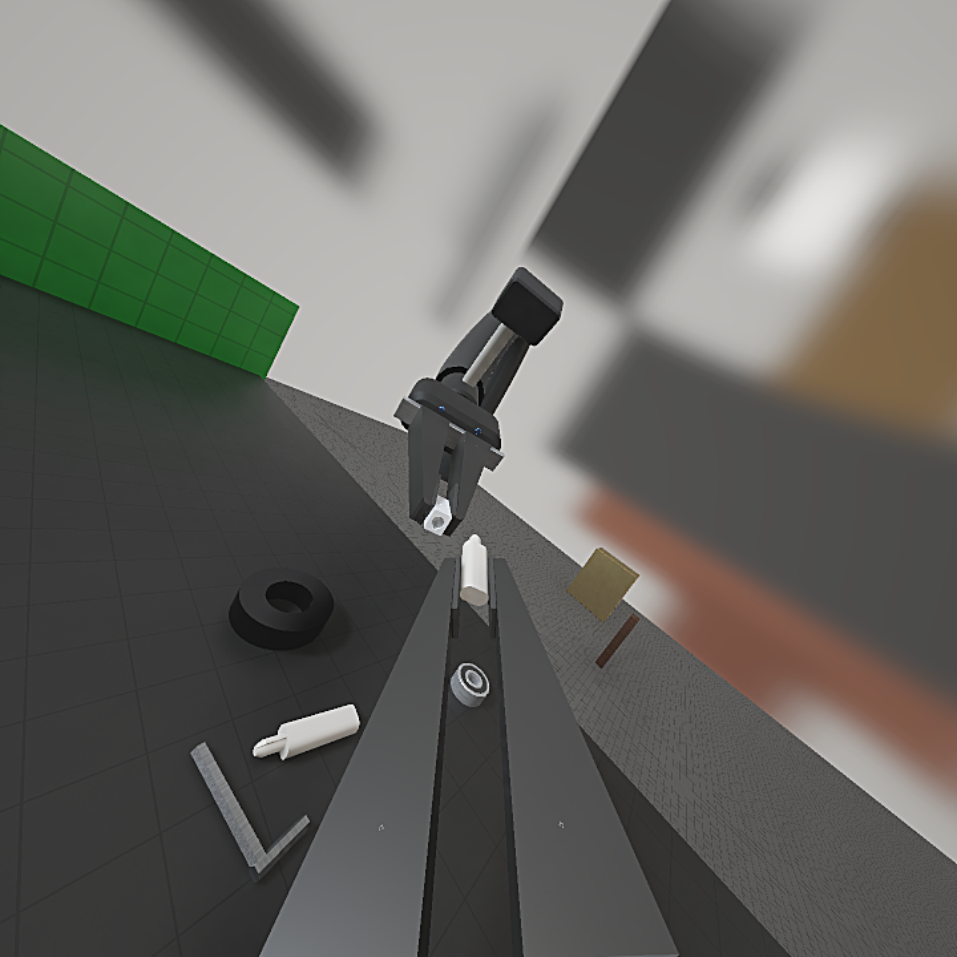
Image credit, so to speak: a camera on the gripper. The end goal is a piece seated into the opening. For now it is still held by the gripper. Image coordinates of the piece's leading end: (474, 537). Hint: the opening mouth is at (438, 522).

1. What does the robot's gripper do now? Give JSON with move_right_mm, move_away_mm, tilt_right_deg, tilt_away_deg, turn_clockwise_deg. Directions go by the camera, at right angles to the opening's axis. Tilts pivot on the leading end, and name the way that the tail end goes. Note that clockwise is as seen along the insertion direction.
{"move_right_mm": -17.2, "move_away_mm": -12.4, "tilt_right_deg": 10, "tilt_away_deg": -6, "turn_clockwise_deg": -1}
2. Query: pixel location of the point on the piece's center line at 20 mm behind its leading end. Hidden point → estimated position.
(474, 561)
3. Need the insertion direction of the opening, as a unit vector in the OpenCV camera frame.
[-0.17, -0.29, 0.94]
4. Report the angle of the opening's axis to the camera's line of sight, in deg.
25 degrees
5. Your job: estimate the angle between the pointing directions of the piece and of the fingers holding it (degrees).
0 degrees
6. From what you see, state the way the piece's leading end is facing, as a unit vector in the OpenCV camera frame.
[-0.02, -0.41, 0.91]
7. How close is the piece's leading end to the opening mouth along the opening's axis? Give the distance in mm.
0.8 mm
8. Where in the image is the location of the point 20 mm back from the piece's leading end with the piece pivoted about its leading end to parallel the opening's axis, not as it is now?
(480, 556)
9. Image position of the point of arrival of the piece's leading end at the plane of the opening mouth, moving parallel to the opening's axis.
(474, 536)
